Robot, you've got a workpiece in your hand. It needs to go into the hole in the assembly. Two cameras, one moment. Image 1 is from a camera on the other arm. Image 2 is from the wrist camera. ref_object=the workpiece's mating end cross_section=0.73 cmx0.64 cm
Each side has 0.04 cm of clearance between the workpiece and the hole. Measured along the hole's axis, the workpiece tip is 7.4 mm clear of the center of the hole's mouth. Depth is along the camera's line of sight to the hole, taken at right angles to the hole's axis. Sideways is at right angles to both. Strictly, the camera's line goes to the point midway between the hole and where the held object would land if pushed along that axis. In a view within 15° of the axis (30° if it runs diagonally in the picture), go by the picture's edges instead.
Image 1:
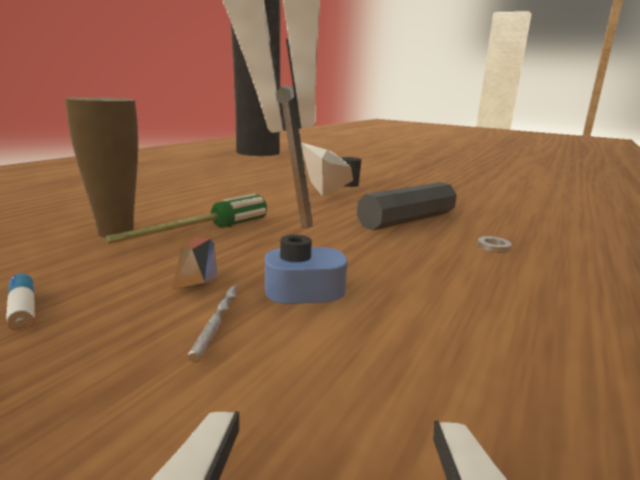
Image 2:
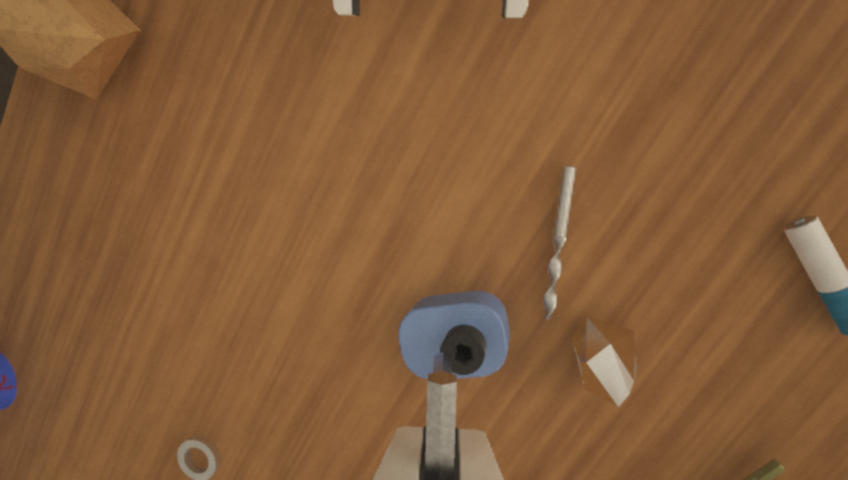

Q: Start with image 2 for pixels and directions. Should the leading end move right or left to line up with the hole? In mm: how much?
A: right, 5.5 mm
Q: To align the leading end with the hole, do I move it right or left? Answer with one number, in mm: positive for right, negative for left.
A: 5.5
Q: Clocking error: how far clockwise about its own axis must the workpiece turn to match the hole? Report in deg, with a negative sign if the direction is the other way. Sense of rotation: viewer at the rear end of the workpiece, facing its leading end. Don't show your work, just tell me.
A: -11.1
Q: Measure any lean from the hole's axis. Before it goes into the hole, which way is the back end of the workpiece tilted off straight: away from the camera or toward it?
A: The back end is tilted 4.6° toward the camera.
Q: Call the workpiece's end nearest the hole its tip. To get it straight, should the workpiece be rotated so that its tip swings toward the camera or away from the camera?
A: Toward the camera
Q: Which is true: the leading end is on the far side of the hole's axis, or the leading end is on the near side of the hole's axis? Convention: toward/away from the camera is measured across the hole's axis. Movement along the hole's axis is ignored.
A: far side
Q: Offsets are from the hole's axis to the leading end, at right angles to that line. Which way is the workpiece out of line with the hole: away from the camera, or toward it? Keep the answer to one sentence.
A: It is out of line away from the camera.
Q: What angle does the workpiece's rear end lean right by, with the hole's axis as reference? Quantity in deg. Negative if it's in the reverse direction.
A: 9.1
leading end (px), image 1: (307, 226)
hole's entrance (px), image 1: (295, 239)
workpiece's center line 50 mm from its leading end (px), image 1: (292, 130)
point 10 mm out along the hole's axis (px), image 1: (296, 221)
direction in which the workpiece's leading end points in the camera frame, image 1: [0.13, 0.93, 0.35]
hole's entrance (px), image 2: (461, 354)
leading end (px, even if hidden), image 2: (442, 360)
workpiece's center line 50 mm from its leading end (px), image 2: (440, 434)
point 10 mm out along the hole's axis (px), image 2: (457, 364)
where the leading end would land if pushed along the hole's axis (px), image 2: (446, 353)
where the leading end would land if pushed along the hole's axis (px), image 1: (307, 239)
